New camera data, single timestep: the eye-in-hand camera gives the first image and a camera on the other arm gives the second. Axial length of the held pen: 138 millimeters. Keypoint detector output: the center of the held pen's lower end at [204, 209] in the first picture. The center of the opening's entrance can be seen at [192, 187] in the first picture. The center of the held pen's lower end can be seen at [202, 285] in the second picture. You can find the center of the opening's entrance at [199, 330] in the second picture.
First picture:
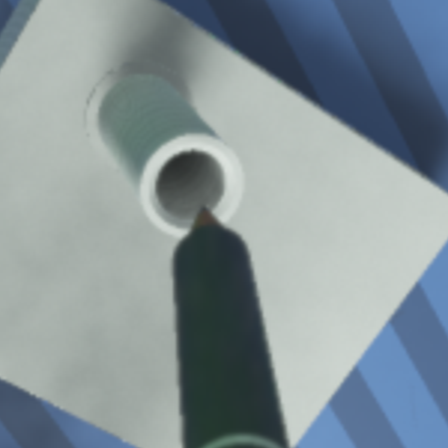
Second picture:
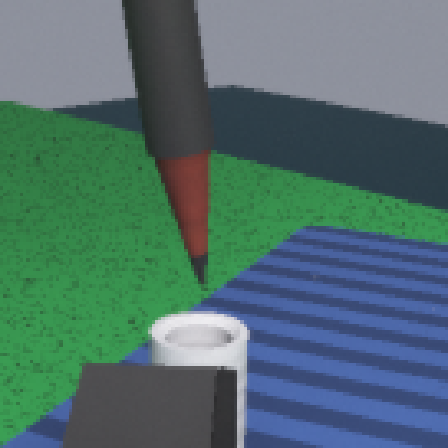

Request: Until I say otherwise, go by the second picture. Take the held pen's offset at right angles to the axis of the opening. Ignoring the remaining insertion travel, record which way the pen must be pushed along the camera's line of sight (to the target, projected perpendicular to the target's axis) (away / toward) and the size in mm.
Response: Away, 0.8 mm
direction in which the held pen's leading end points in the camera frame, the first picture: [0.03, -0.48, 0.88]
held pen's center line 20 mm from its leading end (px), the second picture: [183, 167]
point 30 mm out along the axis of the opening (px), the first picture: [240, 250]
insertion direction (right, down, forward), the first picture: [-0.15, -0.48, 0.87]
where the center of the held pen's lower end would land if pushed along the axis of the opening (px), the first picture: [192, 193]
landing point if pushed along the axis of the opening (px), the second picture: [202, 332]
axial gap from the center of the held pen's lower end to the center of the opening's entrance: 8.4 mm
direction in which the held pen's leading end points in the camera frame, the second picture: [0.12, 0.92, 0.37]
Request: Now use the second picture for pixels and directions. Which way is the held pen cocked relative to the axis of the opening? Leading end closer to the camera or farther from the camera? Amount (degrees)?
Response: 5° farther
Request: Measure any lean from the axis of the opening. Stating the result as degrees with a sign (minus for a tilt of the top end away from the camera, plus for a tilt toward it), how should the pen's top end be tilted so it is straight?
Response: -5°
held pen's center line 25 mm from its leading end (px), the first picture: [211, 266]
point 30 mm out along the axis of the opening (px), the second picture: [201, 151]
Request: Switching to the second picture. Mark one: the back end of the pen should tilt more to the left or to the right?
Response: right
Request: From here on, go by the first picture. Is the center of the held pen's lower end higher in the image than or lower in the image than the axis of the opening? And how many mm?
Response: 0.9 mm lower
